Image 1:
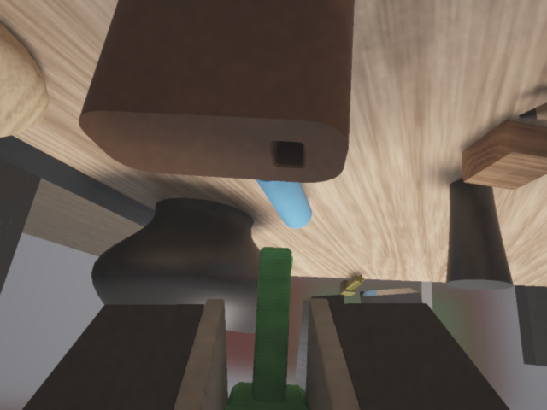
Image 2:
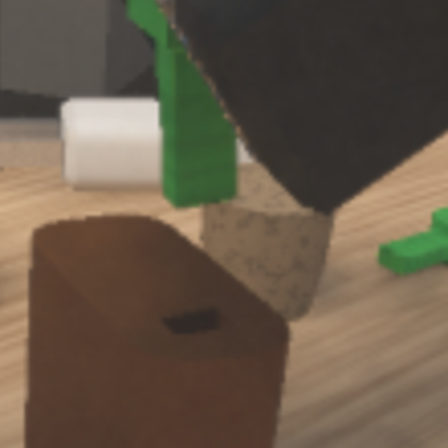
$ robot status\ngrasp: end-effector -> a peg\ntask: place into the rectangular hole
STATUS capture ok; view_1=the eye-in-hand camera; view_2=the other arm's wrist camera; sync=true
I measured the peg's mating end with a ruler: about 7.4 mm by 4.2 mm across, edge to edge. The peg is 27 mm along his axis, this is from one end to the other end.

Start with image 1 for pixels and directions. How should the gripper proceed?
Swing the peg's back end 3° to the left and 8° nearer to the camera, pivoting on its tip. Roll it 5° anticlockwise, as seen from its back end. Move the peg 1.1 mm nearer to the camera. Then push it straight in.
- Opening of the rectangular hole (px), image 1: (288, 155)
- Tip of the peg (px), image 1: (276, 249)
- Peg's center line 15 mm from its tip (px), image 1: (270, 363)
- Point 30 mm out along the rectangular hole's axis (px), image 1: (266, 370)
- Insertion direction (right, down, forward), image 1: [0.10, -0.93, 0.34]
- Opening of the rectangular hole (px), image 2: (198, 319)
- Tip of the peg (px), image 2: (200, 198)
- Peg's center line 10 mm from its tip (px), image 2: (198, 112)
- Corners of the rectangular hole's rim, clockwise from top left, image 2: (158, 315), (219, 306), (239, 324), (177, 334)
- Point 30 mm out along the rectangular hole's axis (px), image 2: (223, 57)
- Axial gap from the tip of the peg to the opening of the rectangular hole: 14.4 mm
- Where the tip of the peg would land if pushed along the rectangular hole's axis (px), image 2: (188, 319)
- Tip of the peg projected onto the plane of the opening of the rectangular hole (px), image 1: (285, 158)
